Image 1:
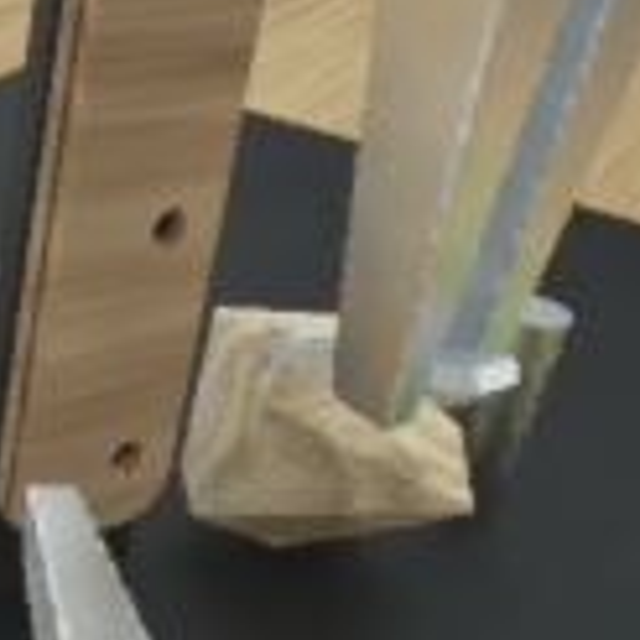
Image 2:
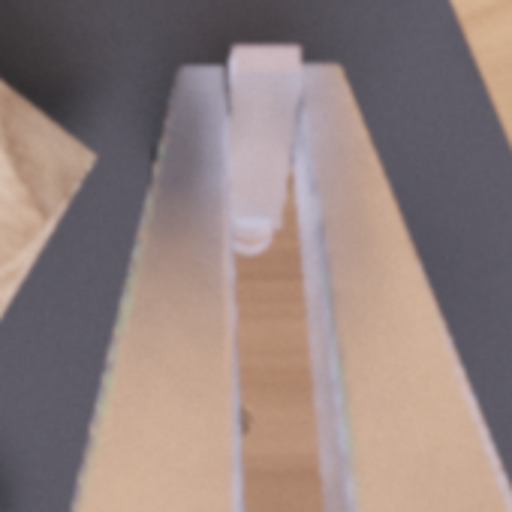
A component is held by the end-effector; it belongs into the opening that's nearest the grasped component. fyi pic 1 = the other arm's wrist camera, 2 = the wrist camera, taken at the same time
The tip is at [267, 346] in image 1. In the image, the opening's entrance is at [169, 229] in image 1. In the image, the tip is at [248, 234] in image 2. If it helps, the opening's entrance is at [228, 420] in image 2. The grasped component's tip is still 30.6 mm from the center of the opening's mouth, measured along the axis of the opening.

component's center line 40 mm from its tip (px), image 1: [458, 370]
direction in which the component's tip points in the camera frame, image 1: [-0.52, -0.09, 0.85]
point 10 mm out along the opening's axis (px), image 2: [229, 373]
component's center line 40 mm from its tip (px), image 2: [264, 88]
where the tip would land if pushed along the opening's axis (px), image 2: [245, 381]
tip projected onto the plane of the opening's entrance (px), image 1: [150, 271]
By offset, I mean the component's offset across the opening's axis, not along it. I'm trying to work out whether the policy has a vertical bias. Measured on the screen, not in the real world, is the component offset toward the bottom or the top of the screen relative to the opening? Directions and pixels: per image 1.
Bottom
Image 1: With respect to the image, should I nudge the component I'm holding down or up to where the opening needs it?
up
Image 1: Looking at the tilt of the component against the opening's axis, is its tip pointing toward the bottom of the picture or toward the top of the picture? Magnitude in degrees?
down, 18°
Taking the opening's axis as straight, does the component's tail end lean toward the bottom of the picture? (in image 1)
no
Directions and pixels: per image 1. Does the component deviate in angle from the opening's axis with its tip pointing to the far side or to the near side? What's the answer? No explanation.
far side
